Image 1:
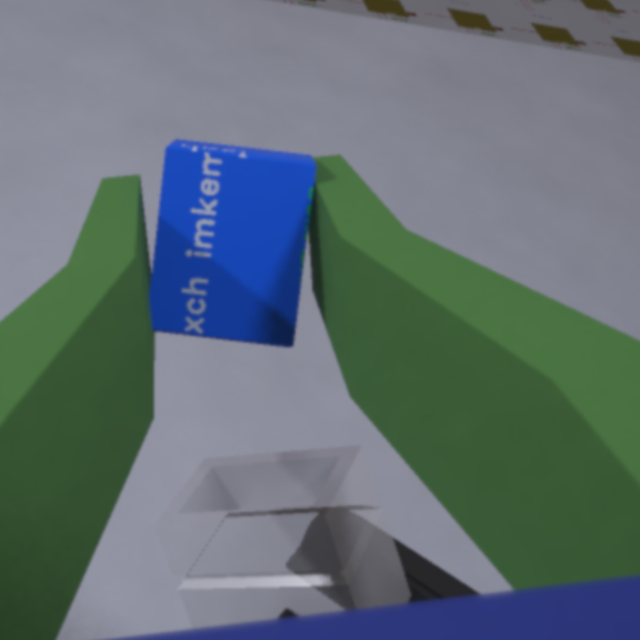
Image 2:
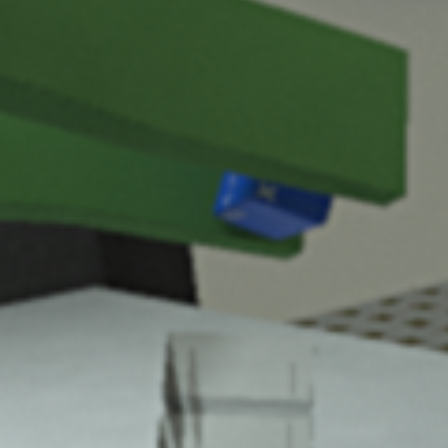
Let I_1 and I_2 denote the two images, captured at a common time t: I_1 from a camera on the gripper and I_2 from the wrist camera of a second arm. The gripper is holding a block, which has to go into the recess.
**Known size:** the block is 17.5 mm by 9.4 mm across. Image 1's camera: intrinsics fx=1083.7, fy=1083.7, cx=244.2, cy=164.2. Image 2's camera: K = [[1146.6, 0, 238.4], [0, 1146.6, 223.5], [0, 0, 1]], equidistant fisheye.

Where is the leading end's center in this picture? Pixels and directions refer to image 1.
[221, 330]
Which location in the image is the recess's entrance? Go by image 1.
[259, 484]
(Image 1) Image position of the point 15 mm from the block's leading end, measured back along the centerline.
[235, 208]
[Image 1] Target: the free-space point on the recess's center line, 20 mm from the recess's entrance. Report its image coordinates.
[208, 340]
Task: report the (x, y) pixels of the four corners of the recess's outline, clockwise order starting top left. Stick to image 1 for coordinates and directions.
[211, 466], [340, 456], [313, 505], [177, 513]
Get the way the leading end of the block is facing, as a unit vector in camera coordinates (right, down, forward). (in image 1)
[-0.12, 0.99, 0.10]
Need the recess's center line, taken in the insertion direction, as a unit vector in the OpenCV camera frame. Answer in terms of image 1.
[0.31, 0.93, 0.19]
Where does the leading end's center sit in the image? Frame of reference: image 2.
[265, 221]
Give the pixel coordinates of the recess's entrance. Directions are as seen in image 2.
[244, 381]
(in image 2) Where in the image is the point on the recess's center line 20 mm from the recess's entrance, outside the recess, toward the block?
[254, 230]
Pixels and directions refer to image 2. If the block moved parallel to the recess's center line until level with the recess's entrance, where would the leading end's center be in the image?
[256, 377]
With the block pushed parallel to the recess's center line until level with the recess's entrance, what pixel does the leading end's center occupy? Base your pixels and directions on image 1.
[272, 478]
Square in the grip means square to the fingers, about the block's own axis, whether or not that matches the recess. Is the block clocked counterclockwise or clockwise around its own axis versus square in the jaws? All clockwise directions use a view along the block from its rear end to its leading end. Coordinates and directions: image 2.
Clockwise
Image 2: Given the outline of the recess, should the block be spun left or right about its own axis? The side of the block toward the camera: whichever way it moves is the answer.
Left
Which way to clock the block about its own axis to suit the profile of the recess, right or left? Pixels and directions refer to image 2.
Left
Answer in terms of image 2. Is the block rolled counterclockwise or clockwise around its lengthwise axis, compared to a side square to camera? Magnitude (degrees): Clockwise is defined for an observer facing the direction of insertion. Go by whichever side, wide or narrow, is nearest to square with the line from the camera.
14° counterclockwise
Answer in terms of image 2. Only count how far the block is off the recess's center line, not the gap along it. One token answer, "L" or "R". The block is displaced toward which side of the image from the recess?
R
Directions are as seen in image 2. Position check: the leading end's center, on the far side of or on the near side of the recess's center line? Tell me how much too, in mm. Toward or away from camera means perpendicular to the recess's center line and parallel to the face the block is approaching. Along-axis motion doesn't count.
1.3 mm to the near side
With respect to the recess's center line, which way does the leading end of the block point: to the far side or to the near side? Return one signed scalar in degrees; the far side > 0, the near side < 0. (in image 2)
21
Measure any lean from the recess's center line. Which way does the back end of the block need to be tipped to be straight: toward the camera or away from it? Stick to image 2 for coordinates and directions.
The back end needs to be tipped away from the camera.
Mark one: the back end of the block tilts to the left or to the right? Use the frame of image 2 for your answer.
right
